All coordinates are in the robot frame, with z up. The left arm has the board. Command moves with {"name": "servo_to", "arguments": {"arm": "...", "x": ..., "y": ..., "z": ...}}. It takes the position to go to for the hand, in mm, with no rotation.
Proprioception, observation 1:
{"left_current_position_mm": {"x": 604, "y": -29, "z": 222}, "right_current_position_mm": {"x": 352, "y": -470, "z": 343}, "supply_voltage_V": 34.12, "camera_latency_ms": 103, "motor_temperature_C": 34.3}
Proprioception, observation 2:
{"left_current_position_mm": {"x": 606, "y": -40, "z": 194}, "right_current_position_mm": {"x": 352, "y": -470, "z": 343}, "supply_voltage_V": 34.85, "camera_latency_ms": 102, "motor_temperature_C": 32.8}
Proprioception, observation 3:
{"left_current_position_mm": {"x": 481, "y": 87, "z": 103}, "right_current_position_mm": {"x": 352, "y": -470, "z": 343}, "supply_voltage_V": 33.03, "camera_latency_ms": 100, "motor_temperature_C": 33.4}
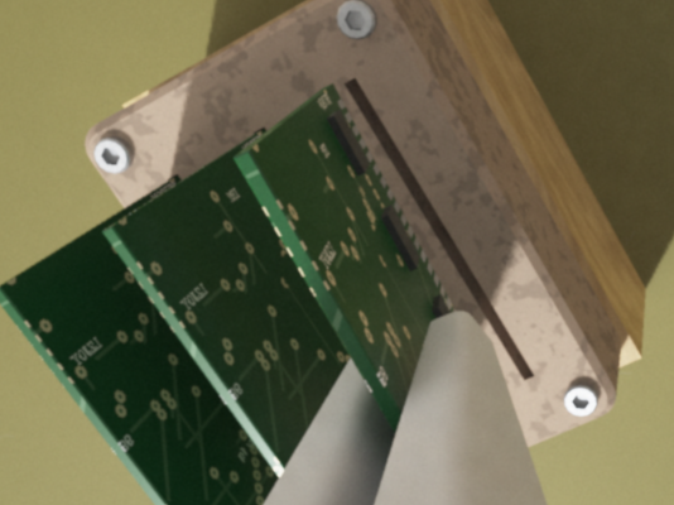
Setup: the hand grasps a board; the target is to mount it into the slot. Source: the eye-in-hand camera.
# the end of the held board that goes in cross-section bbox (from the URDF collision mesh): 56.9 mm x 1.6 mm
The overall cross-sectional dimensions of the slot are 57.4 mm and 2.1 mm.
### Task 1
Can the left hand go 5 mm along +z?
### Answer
{"name": "servo_to", "arguments": {"arm": "left", "x": 481, "y": 87, "z": 108}}
